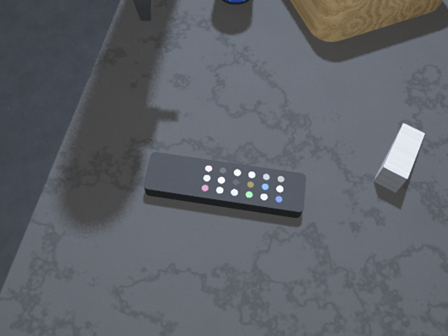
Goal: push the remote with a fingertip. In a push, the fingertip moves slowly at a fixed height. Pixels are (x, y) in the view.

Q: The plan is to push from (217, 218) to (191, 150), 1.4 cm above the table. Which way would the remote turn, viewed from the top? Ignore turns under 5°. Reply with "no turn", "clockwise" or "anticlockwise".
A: clockwise
